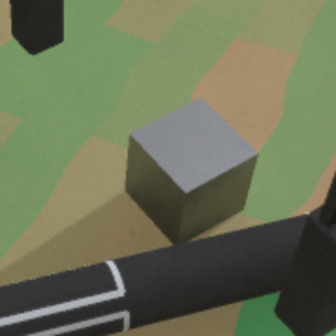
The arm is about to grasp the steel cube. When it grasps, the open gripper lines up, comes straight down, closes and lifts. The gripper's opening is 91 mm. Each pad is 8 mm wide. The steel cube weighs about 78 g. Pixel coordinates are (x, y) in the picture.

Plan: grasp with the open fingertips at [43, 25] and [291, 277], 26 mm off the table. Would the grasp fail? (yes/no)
yes
